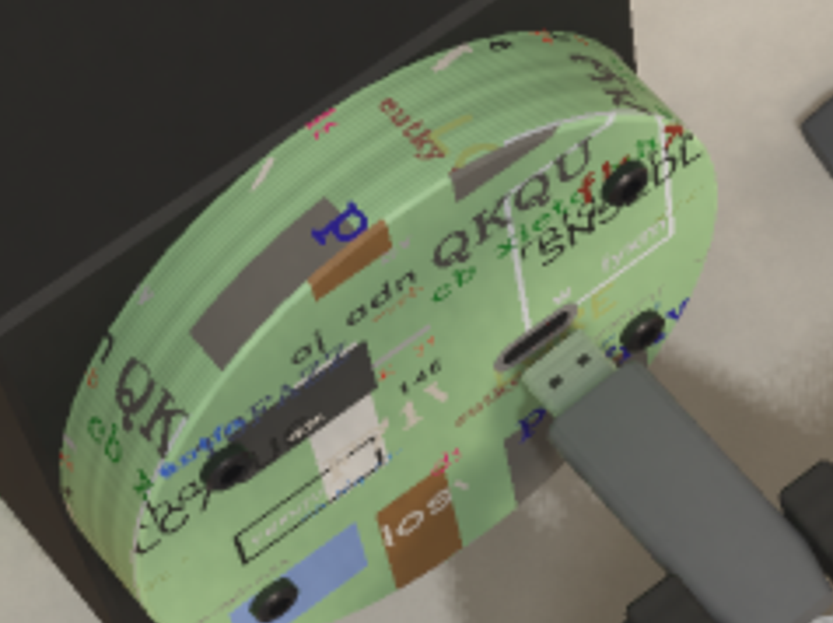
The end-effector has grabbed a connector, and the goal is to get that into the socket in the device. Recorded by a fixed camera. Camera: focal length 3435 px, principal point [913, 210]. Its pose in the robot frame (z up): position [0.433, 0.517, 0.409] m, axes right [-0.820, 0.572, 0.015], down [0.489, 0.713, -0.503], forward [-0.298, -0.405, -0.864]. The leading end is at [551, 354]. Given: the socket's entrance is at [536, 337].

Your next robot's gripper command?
Twist the connector 6 degrees clockwise, as seen from its tail end. Then push it straight in.

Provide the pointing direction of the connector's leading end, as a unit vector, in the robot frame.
[0.10, -0.99, 0.00]

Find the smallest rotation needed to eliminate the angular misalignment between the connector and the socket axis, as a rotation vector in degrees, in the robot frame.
[0, 0, 0]
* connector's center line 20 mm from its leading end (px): [672, 487]
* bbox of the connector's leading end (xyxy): [519, 328, 582, 380]
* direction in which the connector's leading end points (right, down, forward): [-0.65, -0.66, 0.37]
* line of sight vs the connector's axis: 66 degrees
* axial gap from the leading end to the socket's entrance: 2.5 mm
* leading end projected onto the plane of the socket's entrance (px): [536, 337]
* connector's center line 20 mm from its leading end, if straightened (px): [672, 487]
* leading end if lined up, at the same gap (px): [550, 353]
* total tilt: 0 degrees
